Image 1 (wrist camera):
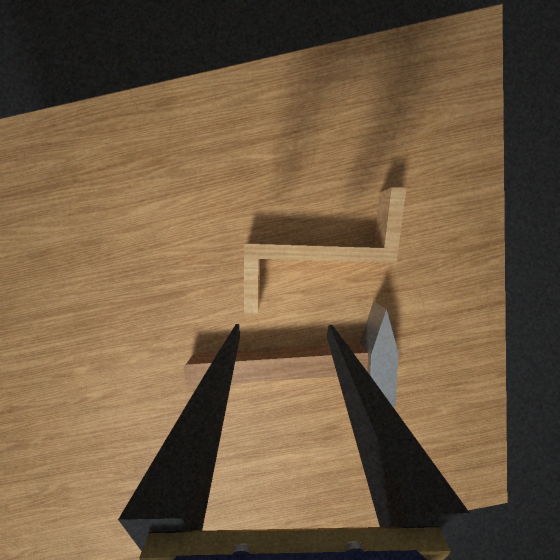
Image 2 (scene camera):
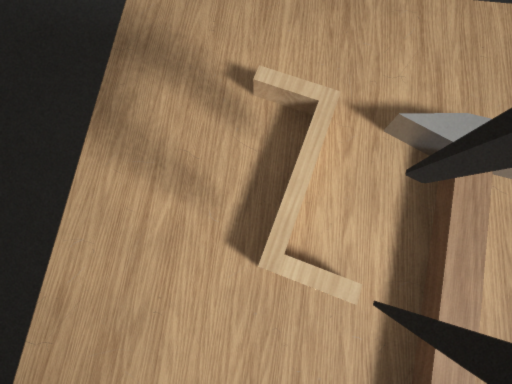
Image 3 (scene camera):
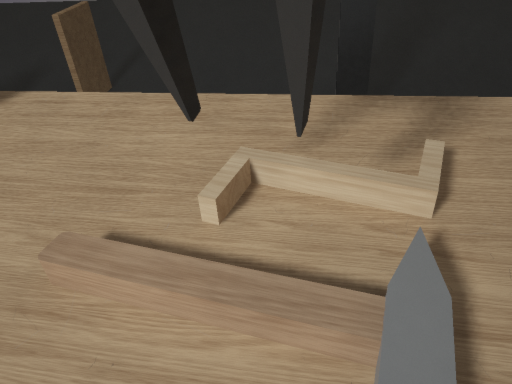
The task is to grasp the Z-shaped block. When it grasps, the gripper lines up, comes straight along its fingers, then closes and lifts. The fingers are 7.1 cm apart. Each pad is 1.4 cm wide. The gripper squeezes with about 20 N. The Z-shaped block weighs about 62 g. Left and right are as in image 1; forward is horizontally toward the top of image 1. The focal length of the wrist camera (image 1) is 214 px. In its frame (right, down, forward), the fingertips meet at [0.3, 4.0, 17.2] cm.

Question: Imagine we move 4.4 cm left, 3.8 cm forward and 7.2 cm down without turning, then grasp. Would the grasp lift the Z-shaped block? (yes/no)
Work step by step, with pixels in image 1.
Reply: Open fingertips: [208, 270] and [273, 270]
Their height above the table: 1.4 cm
Way in: clear.
The fingers overlap it by 1.3 cm from their tips.
Width at the pads: 1.5 cm
Once gripped, the pads press on it head-on.
Weight: about 62 g
Center of mass: [319, 252]
The pads can hold that.
Answer: yes

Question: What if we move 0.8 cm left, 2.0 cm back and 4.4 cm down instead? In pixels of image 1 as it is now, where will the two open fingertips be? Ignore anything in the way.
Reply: [239, 330] and [308, 330]

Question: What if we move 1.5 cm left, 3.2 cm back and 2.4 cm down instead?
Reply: [229, 351] and [304, 351]

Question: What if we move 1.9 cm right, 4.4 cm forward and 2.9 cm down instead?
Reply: [264, 270] and [342, 271]

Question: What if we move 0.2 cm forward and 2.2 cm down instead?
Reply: [243, 317] and [321, 318]
